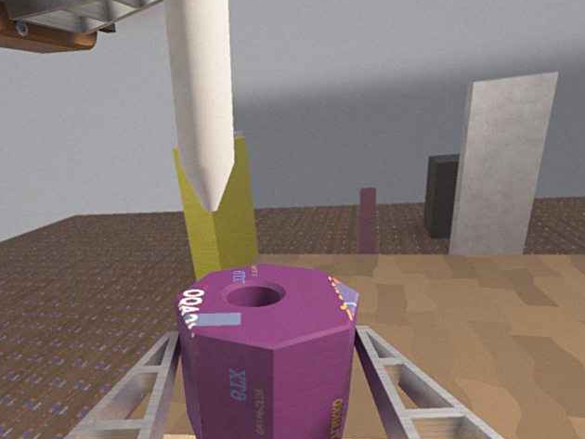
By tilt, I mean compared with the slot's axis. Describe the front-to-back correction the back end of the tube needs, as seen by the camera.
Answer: Leaning away from the camera
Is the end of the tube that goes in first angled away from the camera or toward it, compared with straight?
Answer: away
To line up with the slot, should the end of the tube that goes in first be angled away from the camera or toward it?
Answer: toward
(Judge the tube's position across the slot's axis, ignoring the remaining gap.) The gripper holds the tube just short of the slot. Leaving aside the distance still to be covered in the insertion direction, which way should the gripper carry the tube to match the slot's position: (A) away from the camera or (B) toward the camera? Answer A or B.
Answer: B
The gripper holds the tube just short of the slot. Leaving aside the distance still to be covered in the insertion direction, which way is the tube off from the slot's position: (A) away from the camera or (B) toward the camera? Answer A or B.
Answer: A
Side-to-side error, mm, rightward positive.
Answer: -13 mm
